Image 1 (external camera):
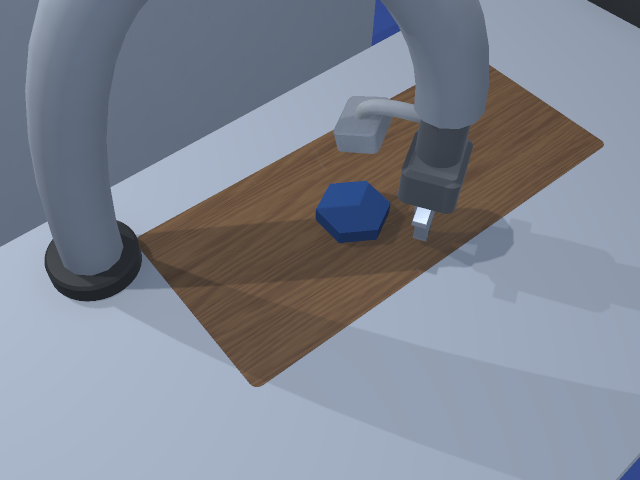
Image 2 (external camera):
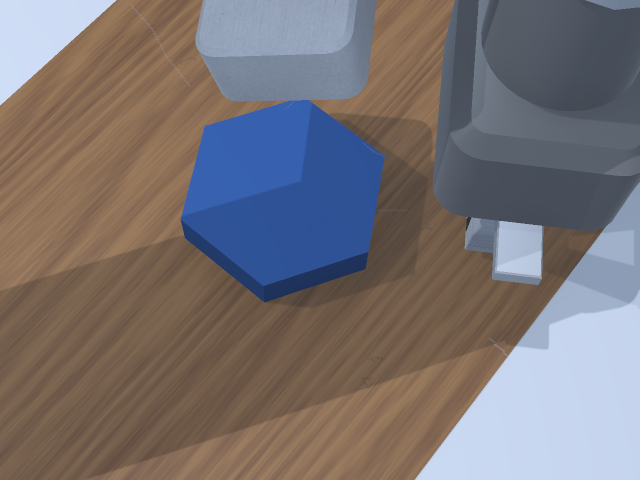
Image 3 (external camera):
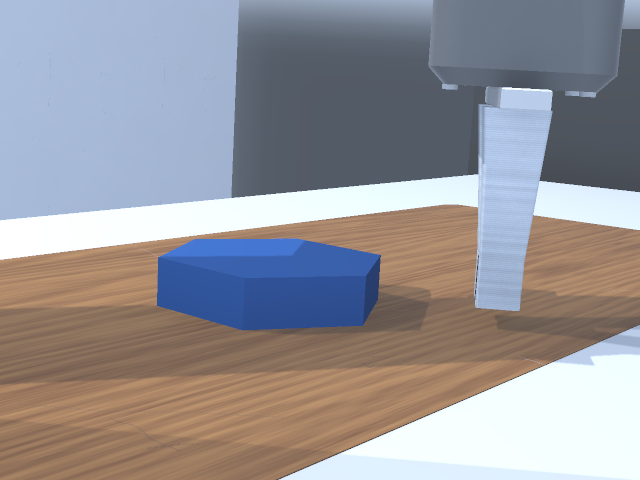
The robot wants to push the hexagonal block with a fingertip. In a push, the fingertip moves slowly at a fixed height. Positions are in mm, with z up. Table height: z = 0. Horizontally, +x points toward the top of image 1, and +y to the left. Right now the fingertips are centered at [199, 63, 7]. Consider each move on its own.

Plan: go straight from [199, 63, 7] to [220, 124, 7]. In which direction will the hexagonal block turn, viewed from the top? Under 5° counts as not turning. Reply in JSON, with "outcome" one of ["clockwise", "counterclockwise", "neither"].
{"outcome": "neither"}

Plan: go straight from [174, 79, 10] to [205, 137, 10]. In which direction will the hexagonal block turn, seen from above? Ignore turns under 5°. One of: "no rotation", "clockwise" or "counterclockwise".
clockwise

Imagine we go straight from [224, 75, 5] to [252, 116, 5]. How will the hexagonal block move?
It slides, and turns counterclockwise by about 35° (seen from above).

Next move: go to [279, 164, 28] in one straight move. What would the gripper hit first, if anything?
The hexagonal block

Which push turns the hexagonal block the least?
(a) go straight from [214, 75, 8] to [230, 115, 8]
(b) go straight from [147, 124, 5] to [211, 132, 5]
(b)

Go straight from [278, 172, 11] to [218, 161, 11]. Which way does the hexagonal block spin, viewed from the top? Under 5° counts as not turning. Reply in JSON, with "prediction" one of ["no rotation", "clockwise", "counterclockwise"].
{"prediction": "counterclockwise"}

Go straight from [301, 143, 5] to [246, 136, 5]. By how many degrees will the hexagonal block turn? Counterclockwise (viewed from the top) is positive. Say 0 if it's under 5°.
0

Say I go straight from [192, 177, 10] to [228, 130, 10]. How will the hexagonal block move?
It slides along with almost no turn.

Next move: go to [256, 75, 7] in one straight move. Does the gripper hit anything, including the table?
No

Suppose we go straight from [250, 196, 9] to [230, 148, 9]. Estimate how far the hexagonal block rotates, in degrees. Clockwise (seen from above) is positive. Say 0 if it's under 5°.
0
